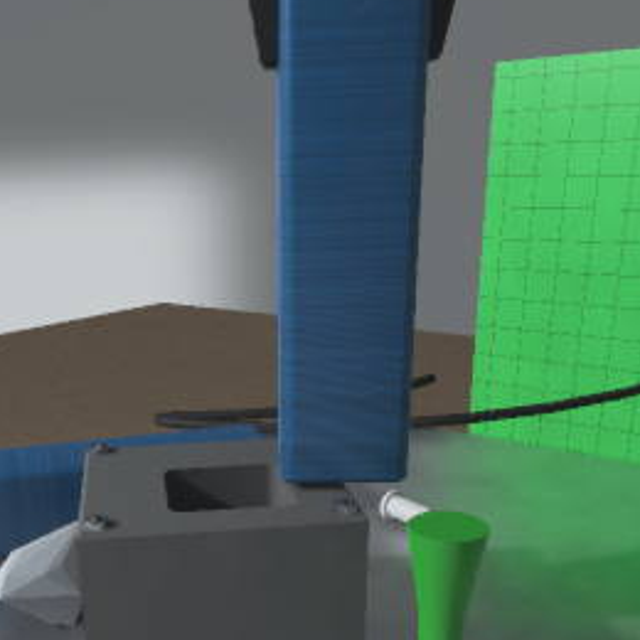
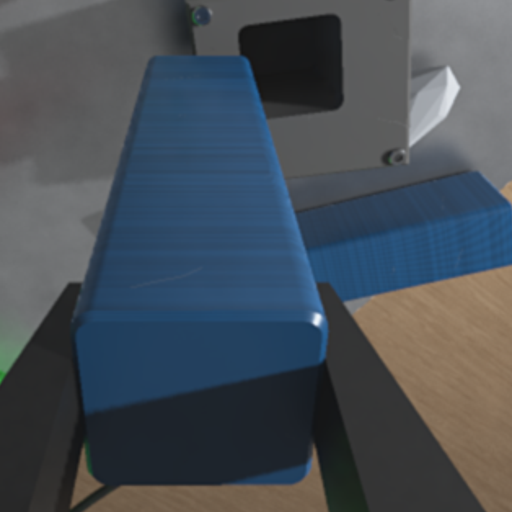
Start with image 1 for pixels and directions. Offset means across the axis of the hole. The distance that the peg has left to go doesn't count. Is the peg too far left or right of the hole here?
right

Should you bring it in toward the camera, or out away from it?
In toward the camera

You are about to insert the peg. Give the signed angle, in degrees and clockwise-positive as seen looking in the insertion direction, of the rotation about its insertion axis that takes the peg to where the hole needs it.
-8°

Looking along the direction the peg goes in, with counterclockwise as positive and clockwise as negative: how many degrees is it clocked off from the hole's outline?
-8°
